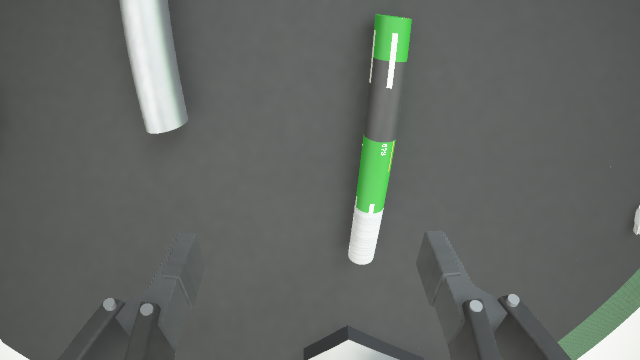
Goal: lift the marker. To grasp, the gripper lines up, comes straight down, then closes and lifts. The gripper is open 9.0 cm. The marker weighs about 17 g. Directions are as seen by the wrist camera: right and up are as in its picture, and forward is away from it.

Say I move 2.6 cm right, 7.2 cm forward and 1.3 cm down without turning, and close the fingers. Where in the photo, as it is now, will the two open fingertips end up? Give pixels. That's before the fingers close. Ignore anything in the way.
(283, 246) and (423, 242)

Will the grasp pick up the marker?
Yes
